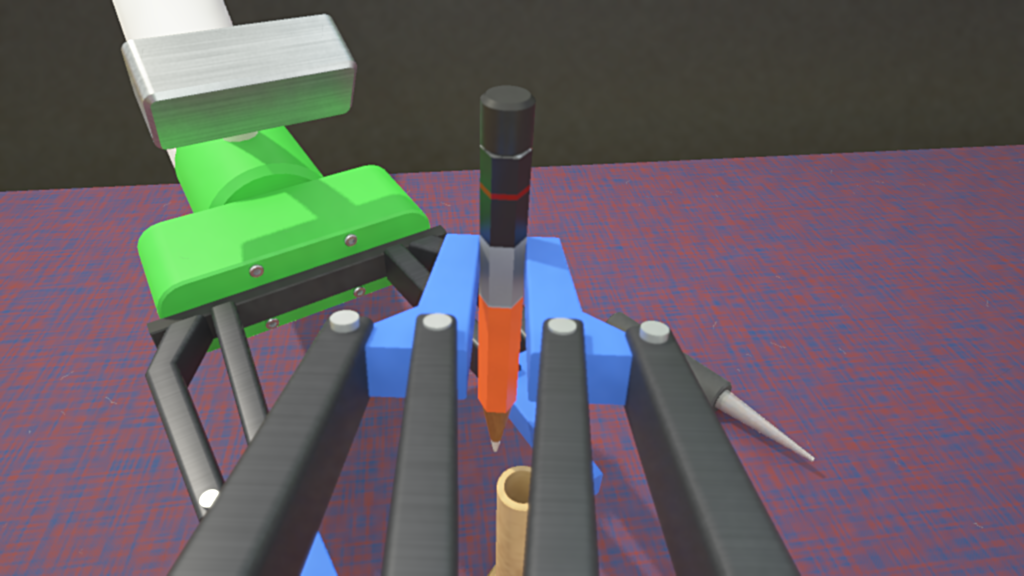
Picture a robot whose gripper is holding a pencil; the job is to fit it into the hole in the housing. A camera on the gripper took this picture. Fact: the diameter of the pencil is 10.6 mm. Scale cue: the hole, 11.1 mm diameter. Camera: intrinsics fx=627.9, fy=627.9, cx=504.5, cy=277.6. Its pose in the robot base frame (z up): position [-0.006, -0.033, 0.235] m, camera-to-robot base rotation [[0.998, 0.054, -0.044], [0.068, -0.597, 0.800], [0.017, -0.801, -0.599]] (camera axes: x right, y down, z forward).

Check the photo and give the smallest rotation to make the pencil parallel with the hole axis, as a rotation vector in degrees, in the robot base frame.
[-2, -1, 0]
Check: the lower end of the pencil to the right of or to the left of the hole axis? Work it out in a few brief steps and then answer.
Leading end at (495, 450), hole at (523, 486)
Gap along the axis ≈ 2.5 mm
Pushed straight in, it lands at (495, 455)
Its miss has a component of 28.7 px to the left
Scale that way ≈ 3.41 px/mm
Offset = 28.7 / 3.41 = 8.4 mm
Answer: Left
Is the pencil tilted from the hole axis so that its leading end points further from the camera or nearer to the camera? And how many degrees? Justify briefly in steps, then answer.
If it were straight, the pencil would be seen about 38° from end-on
It's seen about 36° from end-on
Its top leans 38 - 36 = 2° nearer to the camera, so its leading end points further from the camera
Answer: 2 deg further
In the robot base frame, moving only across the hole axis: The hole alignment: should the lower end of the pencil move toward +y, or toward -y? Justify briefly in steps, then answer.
Move to the right ≈ 8.4 mm, along [1.00, 0.03, 0.00]
Move further from the camera ≈ -10.4 mm, along [-0.03, 1.00, 0.00]
y: 8.4 × 0.03 + -10.4 × 1.0 = -10.1 mm
Answer: -y
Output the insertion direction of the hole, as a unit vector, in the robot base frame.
[0.00, 0.00, -1.00]
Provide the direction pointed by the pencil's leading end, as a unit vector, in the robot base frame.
[-0.02, 0.03, -1.00]
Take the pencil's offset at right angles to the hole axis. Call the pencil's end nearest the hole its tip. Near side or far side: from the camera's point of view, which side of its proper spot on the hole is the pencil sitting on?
Far side
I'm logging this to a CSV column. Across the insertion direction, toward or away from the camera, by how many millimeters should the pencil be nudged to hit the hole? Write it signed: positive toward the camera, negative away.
10.4
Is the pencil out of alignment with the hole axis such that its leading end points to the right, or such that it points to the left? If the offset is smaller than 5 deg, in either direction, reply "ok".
ok
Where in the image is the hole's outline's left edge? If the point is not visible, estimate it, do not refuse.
(503, 485)
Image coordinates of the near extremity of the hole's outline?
(522, 503)
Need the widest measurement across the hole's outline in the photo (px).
39
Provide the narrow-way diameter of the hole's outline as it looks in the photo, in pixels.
33
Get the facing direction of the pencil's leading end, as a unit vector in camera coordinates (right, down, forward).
[-0.03, 0.78, 0.62]
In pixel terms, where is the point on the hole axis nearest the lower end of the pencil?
(523, 481)
